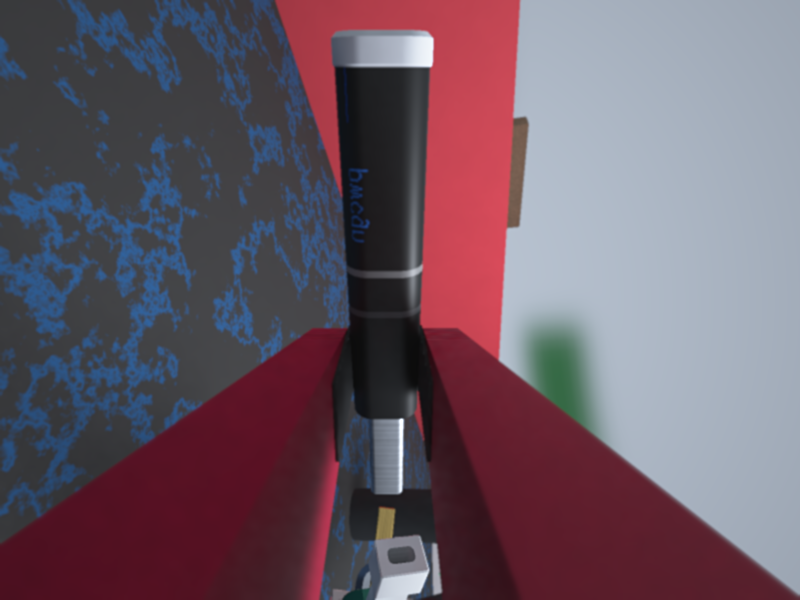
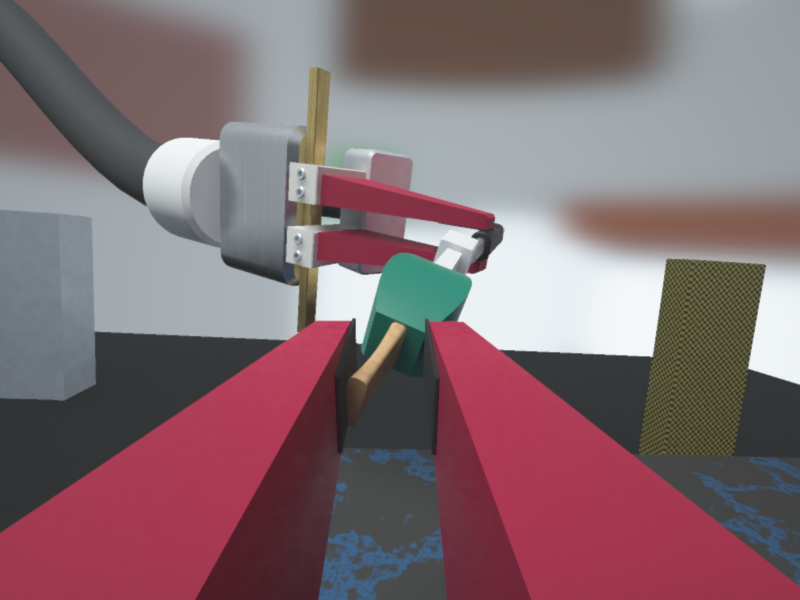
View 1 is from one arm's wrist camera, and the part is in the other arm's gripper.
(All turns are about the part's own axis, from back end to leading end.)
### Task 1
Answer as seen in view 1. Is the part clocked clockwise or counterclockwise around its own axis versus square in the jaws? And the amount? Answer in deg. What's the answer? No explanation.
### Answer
15° counterclockwise
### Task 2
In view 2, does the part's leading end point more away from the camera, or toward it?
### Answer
Away
